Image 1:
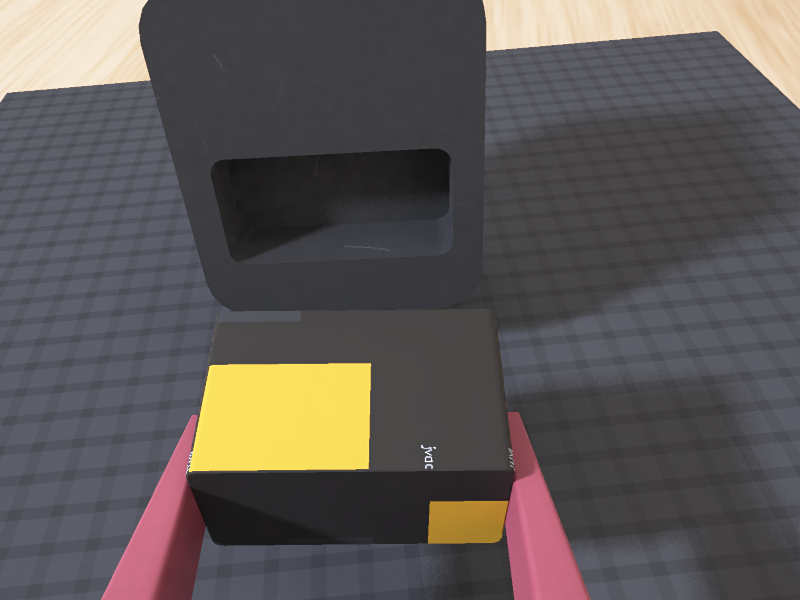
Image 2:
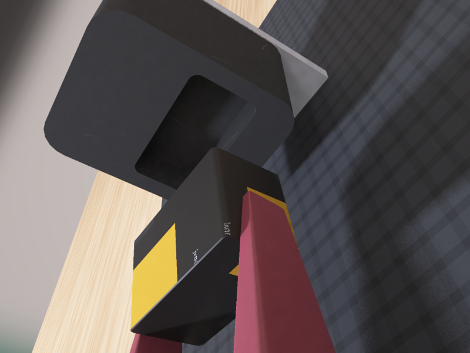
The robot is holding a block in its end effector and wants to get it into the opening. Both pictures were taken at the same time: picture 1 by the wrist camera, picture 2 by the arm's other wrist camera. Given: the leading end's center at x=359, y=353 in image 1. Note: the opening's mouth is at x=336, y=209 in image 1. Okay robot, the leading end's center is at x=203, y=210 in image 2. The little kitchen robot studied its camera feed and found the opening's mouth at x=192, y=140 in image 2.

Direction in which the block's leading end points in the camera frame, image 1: [-0.01, -0.74, 0.67]
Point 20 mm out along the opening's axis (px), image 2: x=189, y=180
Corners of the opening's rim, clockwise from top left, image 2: x=193, y=71, x=260, y=107, x=191, y=196, x=131, y=169
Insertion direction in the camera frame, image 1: [-0.01, -0.64, 0.76]
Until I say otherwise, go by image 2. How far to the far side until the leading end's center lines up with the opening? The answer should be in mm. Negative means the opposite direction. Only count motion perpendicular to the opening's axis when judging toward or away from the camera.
+4
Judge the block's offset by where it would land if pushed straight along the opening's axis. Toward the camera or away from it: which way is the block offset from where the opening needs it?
Toward
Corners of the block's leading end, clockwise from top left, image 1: x=215, y=310, x=496, y=307, x=485, y=390, x=238, y=393
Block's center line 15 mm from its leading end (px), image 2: x=207, y=258
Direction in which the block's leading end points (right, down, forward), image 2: [-0.12, -0.69, 0.71]
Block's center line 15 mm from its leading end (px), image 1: x=356, y=439
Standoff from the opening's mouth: 36 mm
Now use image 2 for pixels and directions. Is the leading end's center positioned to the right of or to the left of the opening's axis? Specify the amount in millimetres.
4 mm right
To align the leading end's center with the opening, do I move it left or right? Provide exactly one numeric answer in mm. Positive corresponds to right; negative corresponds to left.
-4
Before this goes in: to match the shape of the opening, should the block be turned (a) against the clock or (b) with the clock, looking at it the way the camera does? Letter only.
a
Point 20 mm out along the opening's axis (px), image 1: x=329, y=277
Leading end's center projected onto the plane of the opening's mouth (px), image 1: x=365, y=218
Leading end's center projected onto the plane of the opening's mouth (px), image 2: x=207, y=132
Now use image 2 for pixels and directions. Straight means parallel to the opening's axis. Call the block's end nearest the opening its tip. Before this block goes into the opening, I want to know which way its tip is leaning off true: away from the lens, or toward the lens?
Toward the lens
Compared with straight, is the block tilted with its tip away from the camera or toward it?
It's tilted with its tip toward the camera.
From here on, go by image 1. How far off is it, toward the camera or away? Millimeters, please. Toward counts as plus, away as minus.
-1 mm
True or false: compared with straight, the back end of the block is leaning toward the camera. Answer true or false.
false
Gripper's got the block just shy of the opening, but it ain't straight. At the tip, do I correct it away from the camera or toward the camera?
Away
